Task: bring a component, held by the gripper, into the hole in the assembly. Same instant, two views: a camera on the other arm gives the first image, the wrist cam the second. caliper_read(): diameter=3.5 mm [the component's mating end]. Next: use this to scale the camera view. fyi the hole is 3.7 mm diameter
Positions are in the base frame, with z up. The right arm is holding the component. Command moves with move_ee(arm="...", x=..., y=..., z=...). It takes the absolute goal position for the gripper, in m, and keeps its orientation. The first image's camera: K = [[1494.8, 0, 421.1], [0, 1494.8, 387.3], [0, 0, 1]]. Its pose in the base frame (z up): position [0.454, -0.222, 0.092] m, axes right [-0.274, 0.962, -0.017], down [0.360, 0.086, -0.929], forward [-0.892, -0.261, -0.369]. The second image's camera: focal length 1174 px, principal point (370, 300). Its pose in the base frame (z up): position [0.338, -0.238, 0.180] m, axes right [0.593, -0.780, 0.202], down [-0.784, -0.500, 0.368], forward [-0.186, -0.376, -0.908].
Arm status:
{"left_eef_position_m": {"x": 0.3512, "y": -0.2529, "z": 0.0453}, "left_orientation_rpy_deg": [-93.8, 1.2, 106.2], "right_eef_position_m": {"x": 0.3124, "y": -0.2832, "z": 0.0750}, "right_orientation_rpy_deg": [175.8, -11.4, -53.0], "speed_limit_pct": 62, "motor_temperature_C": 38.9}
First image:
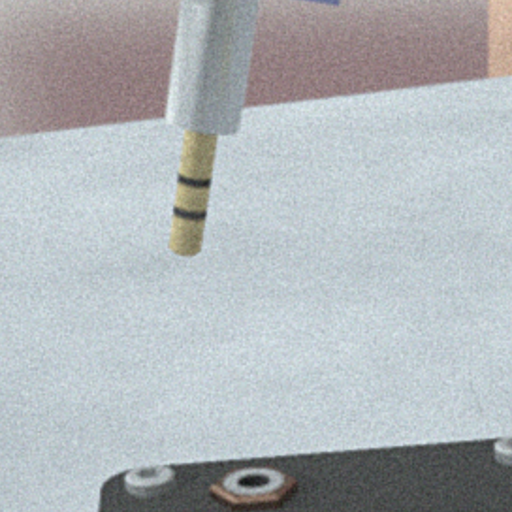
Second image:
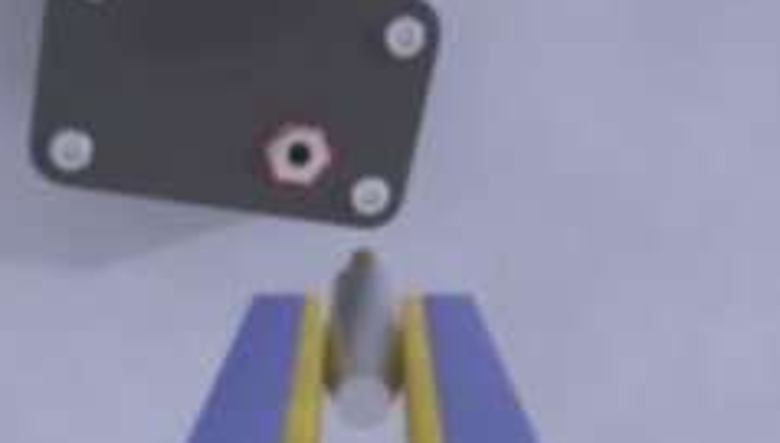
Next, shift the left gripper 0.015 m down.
move_ee(arm="left", x=0.3512, y=-0.2529, z=0.0303)
